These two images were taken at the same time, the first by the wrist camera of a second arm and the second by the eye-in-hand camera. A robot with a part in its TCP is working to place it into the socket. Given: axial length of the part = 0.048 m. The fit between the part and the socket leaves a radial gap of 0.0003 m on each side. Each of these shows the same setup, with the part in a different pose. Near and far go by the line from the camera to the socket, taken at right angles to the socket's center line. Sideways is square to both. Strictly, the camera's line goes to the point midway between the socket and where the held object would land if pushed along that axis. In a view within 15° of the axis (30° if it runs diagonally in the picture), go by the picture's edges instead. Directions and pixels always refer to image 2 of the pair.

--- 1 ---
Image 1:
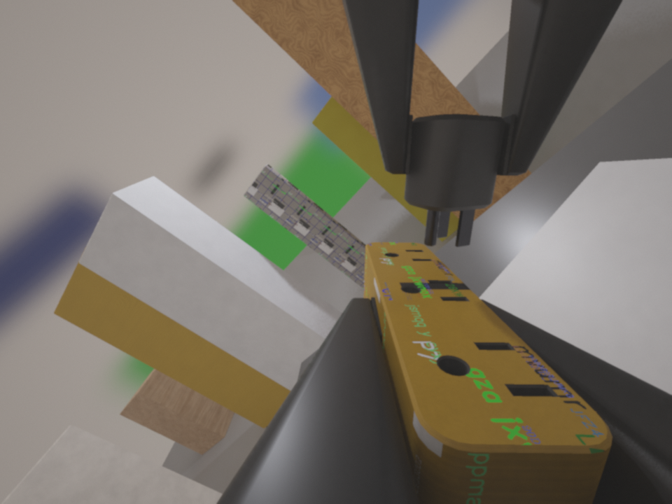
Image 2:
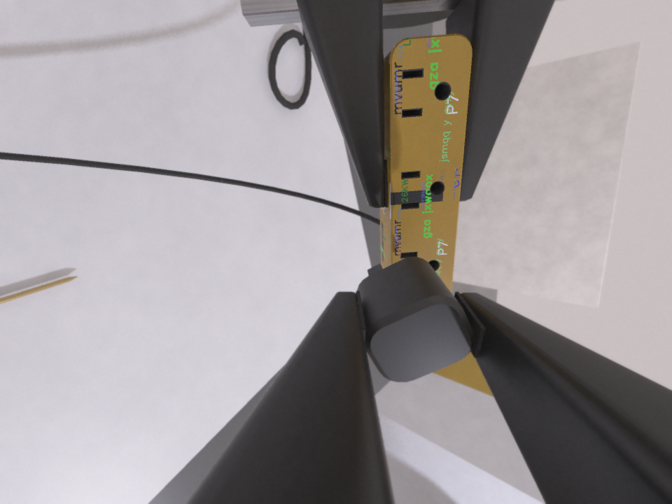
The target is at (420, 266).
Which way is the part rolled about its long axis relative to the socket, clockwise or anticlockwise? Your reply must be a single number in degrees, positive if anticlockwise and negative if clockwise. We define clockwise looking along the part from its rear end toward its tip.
24
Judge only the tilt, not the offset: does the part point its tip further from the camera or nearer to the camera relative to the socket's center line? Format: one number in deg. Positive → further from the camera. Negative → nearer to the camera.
3
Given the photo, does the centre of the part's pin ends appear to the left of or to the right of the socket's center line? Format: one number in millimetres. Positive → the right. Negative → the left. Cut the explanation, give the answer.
-12.9
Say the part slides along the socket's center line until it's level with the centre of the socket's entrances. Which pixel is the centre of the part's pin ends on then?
(388, 268)
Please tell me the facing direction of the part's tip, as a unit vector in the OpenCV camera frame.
[-0.01, -0.34, 0.94]

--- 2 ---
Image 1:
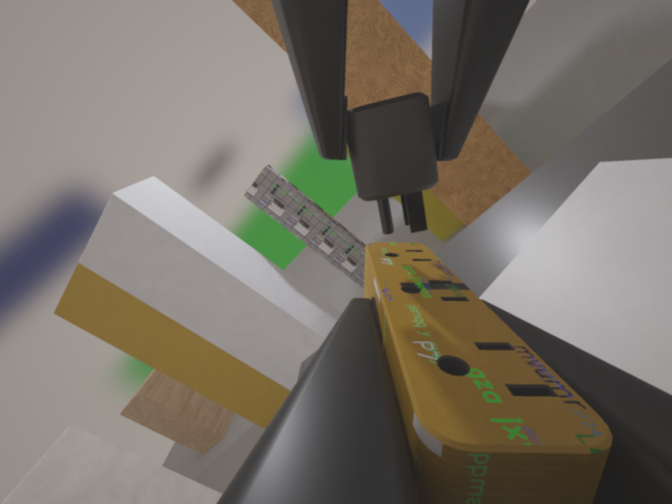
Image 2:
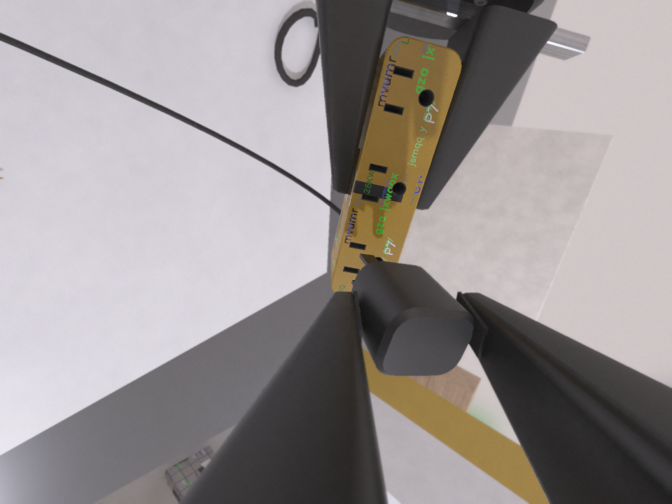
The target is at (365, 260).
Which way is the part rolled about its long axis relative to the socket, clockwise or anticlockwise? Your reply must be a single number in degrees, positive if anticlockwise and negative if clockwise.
-2
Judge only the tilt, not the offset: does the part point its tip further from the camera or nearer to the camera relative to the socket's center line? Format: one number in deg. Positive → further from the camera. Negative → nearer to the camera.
-5
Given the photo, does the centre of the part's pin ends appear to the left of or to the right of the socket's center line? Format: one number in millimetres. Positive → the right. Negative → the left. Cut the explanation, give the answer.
2.3
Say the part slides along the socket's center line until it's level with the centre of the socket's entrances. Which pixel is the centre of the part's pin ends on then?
(369, 259)
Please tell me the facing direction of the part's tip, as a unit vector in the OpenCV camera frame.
[-0.24, -0.41, 0.88]
